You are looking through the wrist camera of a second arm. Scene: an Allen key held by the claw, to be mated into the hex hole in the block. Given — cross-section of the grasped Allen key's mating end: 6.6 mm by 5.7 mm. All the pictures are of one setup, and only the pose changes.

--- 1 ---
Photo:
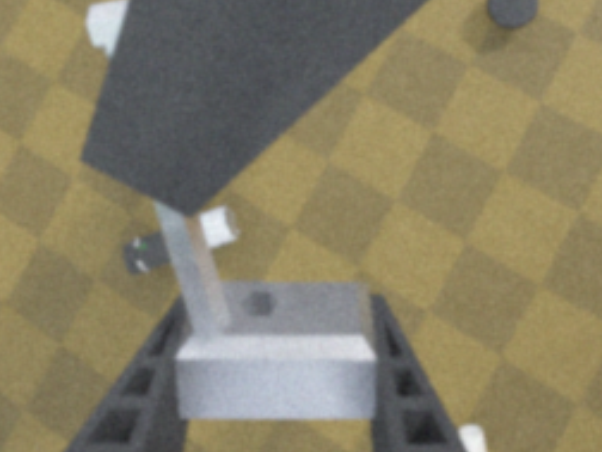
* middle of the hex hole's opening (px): [259, 303]
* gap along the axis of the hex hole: 0.4 cm

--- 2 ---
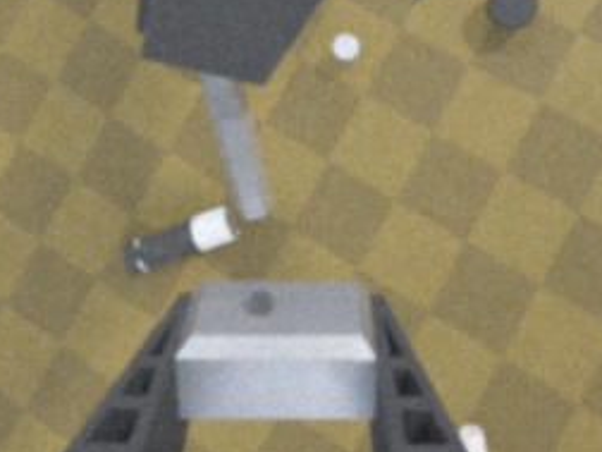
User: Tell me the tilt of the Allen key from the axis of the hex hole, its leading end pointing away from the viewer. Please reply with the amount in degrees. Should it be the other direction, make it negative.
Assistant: 5
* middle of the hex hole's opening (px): [259, 303]
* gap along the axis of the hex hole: 2.0 cm

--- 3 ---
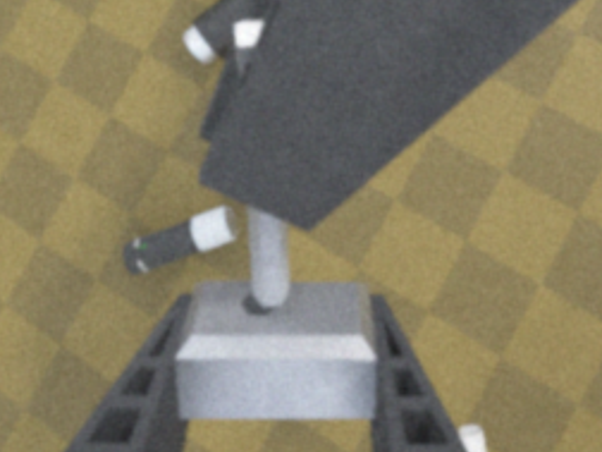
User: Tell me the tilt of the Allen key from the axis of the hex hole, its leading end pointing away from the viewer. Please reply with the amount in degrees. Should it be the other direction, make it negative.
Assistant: 13
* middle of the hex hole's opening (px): [259, 303]
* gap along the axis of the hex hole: 0.2 cm
